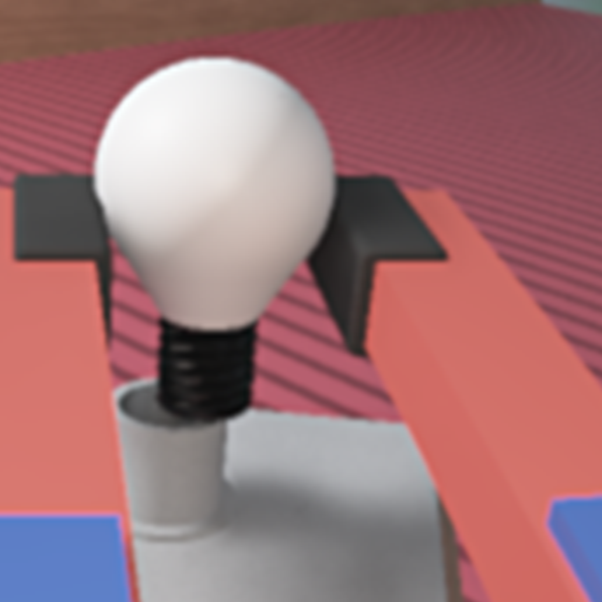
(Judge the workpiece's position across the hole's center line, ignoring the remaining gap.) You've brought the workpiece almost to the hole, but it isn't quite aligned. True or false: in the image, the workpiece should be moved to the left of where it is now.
True
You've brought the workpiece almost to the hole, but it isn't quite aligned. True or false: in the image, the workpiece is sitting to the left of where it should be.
False
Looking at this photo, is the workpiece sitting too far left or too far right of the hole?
It's sitting too far right.
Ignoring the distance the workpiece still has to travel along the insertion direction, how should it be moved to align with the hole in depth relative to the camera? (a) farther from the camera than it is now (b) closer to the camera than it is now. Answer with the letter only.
a
